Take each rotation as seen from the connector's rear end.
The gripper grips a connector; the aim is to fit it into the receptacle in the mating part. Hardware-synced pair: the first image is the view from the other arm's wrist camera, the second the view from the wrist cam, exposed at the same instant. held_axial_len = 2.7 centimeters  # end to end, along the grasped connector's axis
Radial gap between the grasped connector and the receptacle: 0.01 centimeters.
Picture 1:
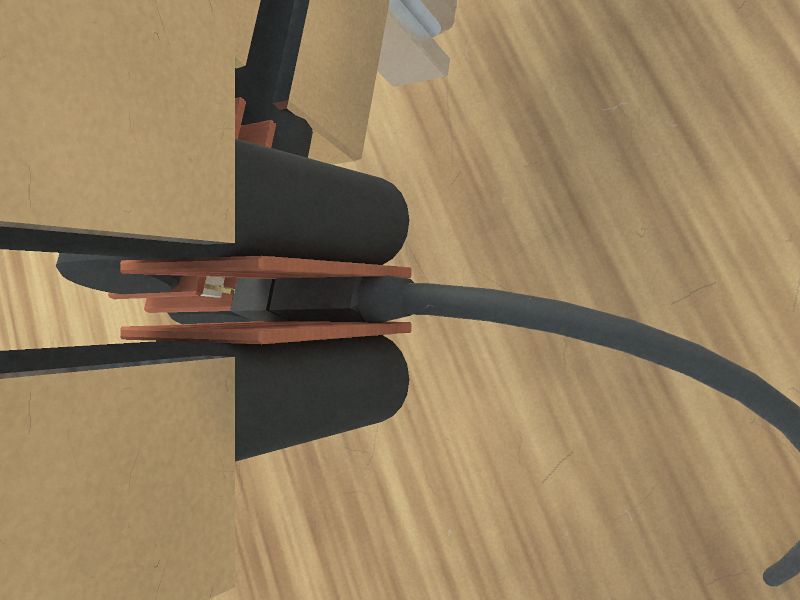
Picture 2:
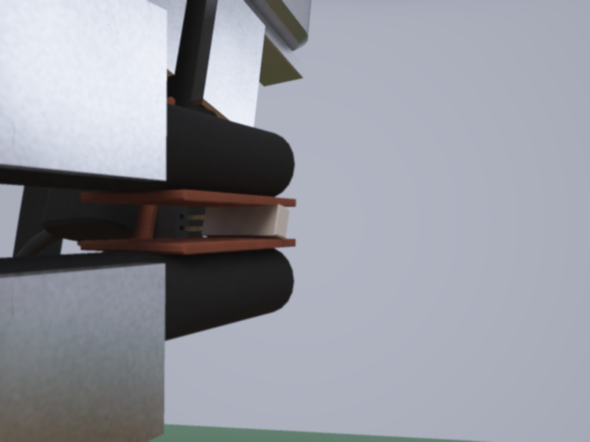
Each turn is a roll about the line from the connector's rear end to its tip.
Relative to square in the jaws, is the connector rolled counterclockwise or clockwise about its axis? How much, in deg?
clockwise, 13 degrees
